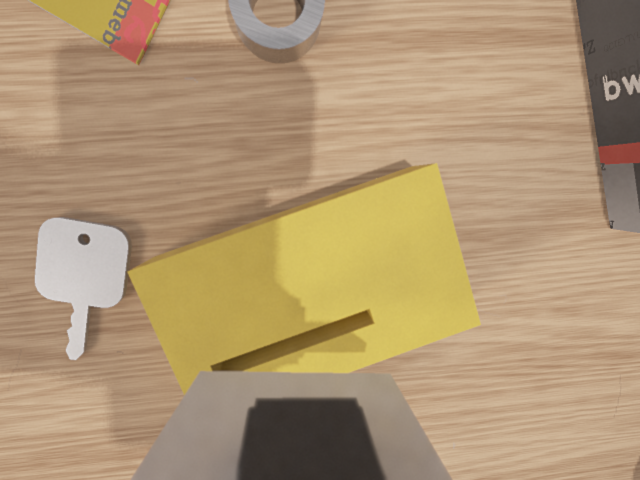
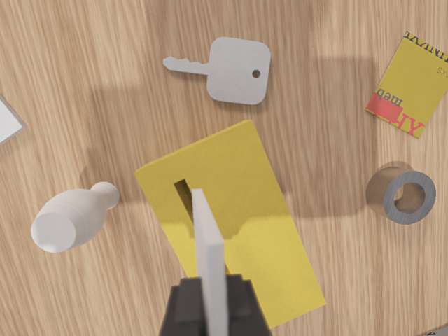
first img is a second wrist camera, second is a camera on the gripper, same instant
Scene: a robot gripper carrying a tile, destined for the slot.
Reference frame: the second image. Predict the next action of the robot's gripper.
Tilt the tile's tail end 5 degrees to the left and 2 degrees away from the viewer, pivoting on its leading end. Roll it 21 degrees anticlockwise, as seen from its tail end. Shift the tile 1.6 mm to the right and 0.8 mm toward the viewer. Then slide it straight in.
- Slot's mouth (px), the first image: (293,344)
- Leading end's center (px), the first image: (296,378)
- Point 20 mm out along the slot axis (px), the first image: (294,380)
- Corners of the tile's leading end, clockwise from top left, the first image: (200,370), (390,373), (389,385), (200,383)
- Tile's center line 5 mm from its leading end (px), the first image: (296,387)
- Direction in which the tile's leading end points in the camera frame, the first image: [-0.05, -0.07, 1.00]
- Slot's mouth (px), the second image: (204,233)
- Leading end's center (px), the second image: (200,254)
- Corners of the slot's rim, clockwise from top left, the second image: (173,183), (184,178), (233,279), (222,284)
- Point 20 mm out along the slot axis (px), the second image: (204,257)
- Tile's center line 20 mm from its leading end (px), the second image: (206,286)
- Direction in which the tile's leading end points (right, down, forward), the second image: [-0.17, -0.14, 0.98]
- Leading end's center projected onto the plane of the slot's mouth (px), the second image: (200,235)
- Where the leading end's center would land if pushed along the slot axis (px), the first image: (295,349)
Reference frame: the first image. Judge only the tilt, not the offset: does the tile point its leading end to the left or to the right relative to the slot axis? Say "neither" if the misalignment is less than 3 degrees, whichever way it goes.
neither
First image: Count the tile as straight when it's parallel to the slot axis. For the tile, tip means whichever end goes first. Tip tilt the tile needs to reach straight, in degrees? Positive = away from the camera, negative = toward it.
-6°
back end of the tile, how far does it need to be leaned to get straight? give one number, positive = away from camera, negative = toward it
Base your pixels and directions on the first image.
+6°
